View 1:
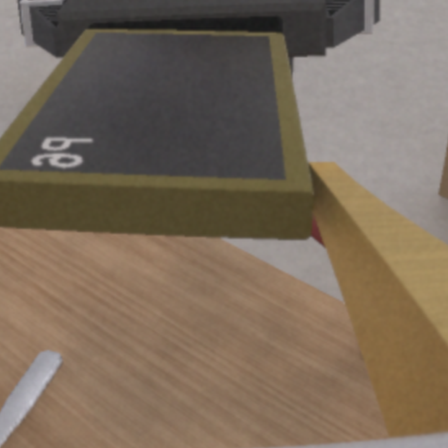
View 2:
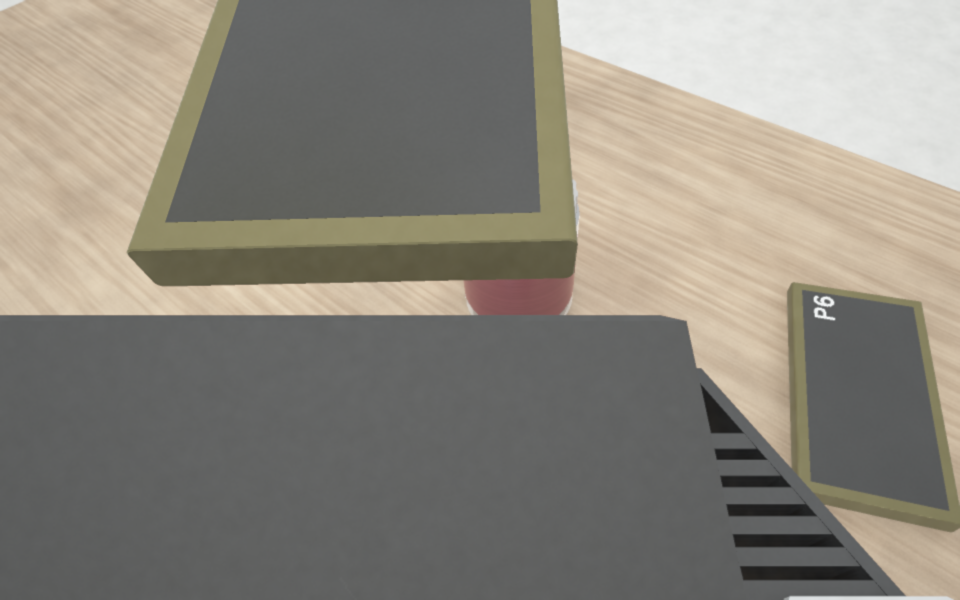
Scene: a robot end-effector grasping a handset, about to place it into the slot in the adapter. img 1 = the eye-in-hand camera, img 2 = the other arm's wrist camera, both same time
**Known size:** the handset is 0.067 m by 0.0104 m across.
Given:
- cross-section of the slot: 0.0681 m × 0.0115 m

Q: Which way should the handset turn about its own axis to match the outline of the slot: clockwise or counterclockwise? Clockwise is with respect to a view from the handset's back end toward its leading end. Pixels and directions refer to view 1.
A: counterclockwise
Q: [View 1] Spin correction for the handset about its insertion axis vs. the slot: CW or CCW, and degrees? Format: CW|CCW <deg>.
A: CCW 3
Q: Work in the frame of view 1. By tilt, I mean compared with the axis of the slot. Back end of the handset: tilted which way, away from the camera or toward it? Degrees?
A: Toward the camera, 3°
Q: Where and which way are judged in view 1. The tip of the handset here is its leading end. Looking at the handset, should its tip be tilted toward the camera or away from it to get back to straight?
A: toward
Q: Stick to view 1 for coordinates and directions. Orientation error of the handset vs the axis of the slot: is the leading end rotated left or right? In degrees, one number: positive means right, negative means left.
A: 1
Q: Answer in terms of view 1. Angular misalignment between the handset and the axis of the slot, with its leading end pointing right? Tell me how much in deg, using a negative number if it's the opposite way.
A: 1
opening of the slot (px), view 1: (185, 34)
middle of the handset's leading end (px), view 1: (183, 45)
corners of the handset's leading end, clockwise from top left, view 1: (83, 29), (284, 33), (283, 63), (84, 58)
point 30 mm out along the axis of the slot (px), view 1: (180, 62)
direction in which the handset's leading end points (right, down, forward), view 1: [0.11, -0.35, 0.93]
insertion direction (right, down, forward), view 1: [0.09, -0.40, 0.91]
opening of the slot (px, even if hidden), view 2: (343, 343)
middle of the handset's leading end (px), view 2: (353, 265)
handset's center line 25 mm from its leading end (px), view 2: (370, 144)
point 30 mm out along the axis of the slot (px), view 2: (364, 186)
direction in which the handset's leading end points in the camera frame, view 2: [-0.01, 0.86, -0.51]
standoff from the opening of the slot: 13.5 mm
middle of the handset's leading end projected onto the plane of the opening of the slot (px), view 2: (343, 342)
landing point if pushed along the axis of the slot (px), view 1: (185, 34)
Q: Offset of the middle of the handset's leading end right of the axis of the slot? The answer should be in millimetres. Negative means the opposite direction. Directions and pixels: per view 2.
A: 0.0
